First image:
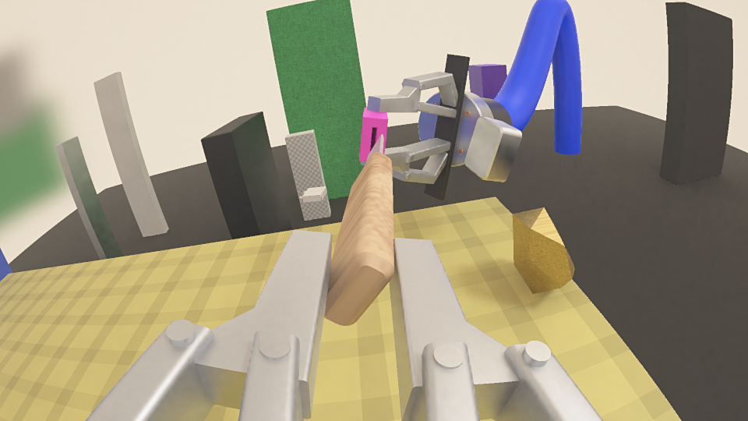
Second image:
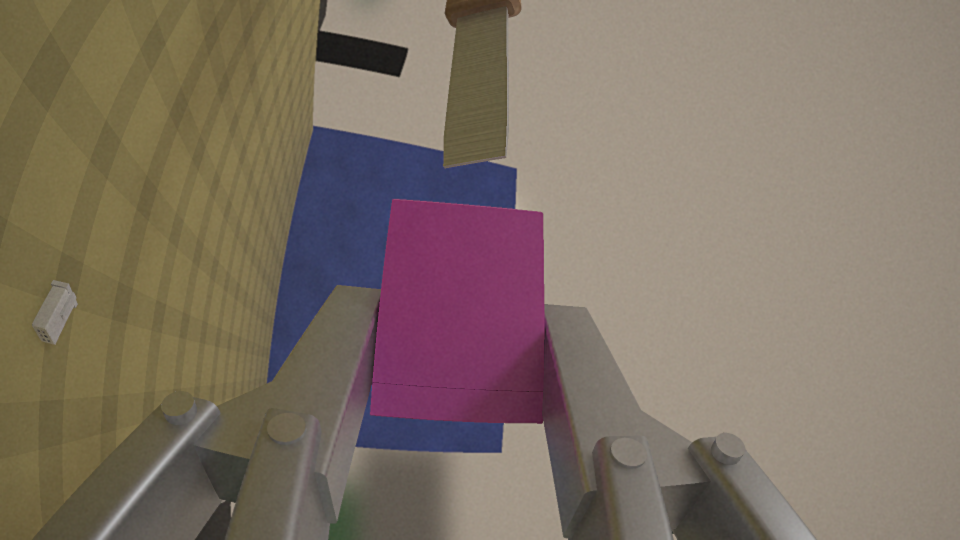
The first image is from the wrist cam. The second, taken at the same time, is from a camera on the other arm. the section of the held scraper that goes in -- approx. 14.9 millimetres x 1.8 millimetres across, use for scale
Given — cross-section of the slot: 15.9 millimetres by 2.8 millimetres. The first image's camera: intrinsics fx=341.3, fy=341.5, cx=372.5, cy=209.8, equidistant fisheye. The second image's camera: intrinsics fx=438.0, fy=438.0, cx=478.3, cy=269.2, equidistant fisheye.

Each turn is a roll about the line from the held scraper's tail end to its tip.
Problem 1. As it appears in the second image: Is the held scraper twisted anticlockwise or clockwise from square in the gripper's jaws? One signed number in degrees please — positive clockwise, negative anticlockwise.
-26
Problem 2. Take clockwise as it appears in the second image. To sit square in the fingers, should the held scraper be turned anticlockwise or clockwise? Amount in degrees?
26 degrees clockwise
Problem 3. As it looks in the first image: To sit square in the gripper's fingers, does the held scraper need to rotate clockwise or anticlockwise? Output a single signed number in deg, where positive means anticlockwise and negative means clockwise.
26
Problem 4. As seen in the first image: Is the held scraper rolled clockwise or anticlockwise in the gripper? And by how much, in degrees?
26 degrees clockwise
